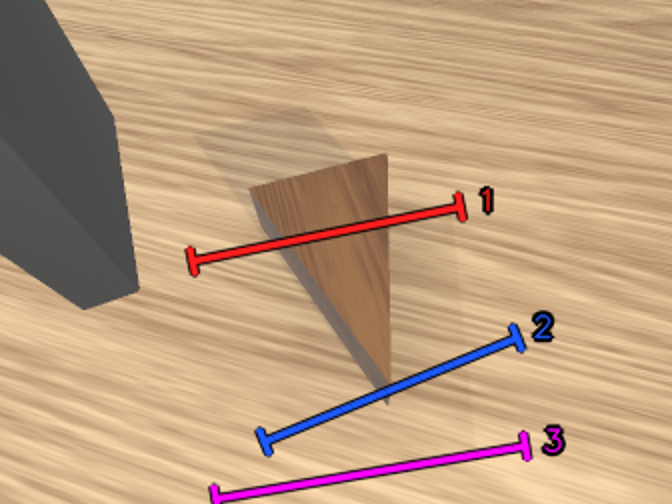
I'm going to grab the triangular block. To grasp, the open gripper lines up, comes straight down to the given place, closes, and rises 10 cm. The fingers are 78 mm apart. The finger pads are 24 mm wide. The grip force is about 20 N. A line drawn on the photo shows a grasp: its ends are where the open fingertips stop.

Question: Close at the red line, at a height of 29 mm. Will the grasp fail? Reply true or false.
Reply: true
